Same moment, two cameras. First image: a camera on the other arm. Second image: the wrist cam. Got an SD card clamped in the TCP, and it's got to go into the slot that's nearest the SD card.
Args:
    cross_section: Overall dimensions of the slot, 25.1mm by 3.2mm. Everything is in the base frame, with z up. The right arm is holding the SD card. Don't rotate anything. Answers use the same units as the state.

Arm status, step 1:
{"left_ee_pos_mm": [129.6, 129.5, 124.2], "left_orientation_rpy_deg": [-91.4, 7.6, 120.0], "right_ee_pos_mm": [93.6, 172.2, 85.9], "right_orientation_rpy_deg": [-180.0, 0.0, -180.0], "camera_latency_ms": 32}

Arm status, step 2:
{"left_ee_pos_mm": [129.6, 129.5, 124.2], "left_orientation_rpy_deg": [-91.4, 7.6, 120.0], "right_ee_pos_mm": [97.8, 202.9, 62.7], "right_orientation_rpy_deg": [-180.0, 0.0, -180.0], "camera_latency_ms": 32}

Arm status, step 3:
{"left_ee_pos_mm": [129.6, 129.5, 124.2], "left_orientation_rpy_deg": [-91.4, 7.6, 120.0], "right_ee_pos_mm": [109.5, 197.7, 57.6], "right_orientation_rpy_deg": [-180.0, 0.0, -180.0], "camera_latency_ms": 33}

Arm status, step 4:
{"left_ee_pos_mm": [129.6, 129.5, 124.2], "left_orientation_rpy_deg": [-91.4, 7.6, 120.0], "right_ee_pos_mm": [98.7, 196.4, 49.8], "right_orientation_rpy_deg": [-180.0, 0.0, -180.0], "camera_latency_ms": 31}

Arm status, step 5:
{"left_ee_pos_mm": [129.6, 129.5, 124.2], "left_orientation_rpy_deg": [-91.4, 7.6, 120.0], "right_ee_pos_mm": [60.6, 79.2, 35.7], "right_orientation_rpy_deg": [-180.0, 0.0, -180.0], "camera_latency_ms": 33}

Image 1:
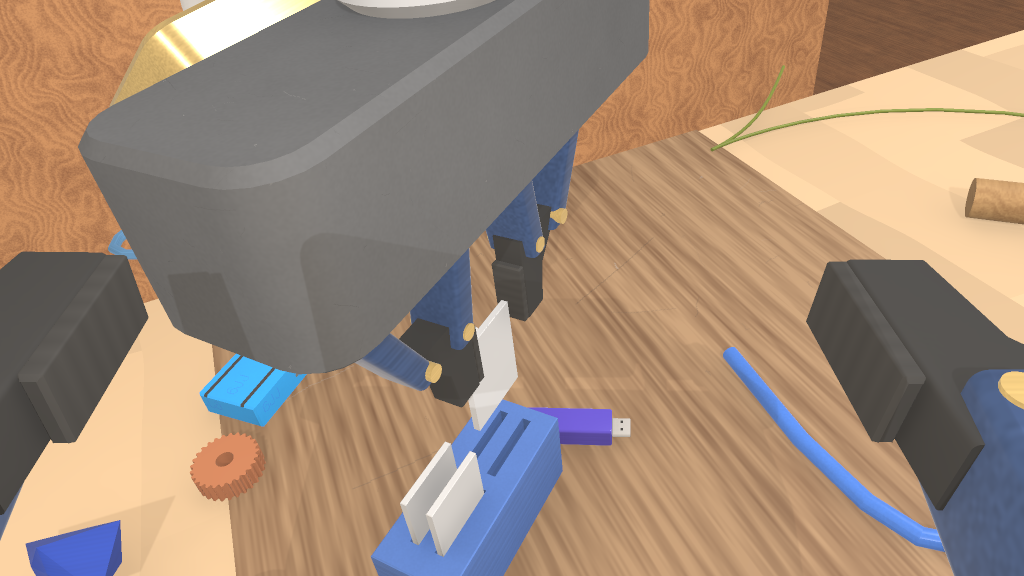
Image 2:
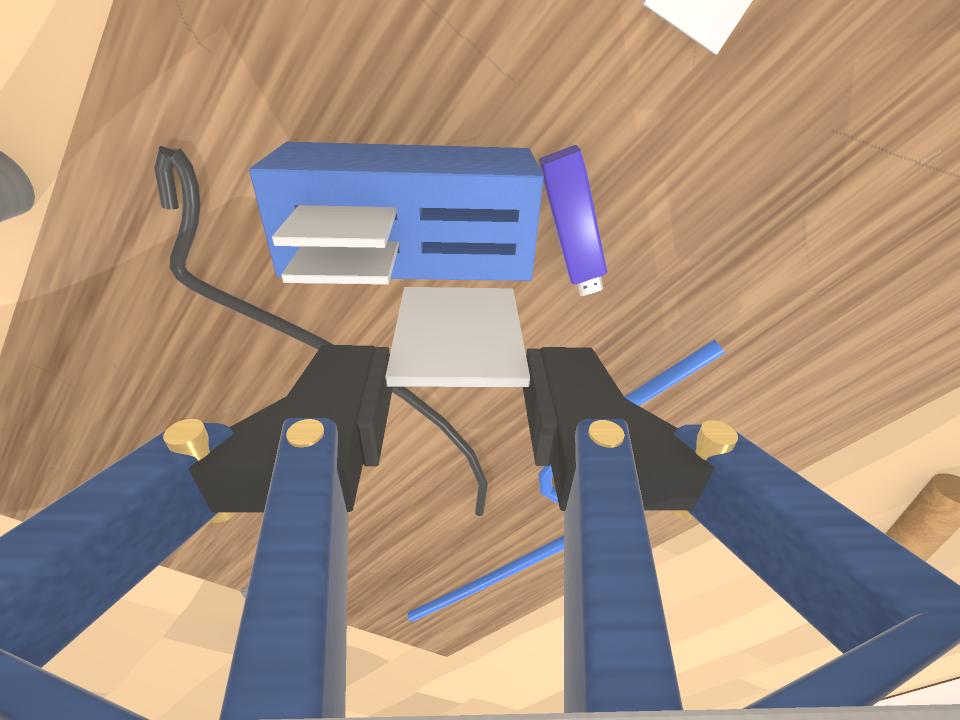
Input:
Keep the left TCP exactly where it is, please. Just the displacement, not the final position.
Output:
[0.0, 0.0, 0.0]

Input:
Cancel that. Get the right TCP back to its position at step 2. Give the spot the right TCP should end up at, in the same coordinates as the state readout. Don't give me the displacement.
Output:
[97.8, 202.9, 62.7]
